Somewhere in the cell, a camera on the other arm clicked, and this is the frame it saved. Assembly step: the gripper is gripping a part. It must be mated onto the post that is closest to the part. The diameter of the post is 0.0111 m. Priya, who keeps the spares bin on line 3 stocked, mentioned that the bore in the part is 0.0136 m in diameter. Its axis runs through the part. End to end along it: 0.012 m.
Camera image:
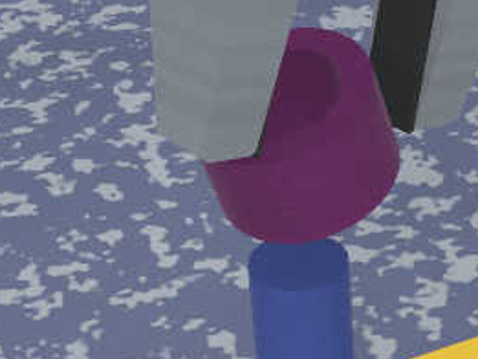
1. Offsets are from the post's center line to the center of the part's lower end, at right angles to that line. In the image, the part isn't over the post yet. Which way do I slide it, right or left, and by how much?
Left, 1.8 mm
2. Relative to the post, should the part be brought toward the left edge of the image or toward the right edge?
It should be brought toward the left edge.
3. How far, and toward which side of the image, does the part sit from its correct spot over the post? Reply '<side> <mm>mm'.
right 1.8mm
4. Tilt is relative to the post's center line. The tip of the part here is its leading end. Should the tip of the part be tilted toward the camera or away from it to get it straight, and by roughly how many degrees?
Toward the camera, 12°
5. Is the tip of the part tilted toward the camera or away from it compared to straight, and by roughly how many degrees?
Away from the camera, 12°
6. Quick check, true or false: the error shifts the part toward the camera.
False
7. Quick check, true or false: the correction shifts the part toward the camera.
True
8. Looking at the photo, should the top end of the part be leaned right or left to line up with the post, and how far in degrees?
Right, 13°
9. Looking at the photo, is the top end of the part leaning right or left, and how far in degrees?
Left, 13°
